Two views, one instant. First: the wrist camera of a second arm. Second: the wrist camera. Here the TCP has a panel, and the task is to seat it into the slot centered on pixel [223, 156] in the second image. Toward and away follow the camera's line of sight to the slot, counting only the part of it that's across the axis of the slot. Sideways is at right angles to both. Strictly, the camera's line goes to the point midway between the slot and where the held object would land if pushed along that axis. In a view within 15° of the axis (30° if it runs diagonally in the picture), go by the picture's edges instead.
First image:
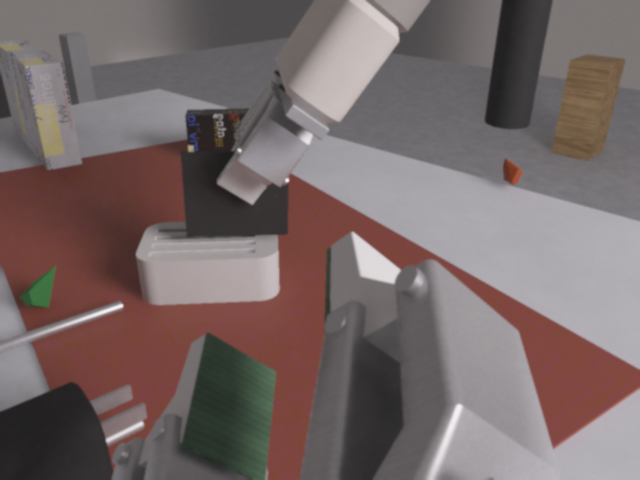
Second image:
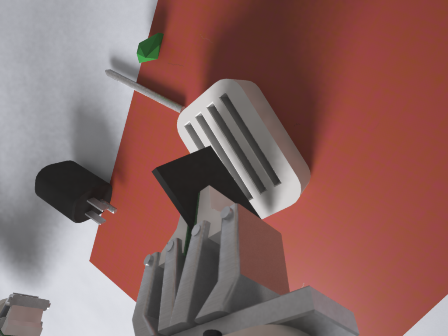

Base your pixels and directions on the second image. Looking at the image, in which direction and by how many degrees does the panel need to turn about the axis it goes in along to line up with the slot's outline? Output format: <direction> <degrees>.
clockwise 2.5
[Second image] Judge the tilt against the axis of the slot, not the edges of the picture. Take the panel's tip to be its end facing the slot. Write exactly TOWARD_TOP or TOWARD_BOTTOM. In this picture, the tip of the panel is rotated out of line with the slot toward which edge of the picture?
TOWARD_TOP
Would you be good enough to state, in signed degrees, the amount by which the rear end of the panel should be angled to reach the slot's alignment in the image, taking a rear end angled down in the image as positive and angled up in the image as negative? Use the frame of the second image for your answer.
-1.8°
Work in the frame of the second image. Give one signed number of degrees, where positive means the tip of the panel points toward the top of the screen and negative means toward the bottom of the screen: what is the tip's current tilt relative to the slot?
1.8
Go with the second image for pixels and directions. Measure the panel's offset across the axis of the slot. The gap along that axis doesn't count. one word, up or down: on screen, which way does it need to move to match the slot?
up
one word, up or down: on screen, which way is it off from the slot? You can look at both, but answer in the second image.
down
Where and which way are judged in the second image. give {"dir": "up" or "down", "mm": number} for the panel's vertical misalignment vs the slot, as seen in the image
{"dir": "down", "mm": 19.0}
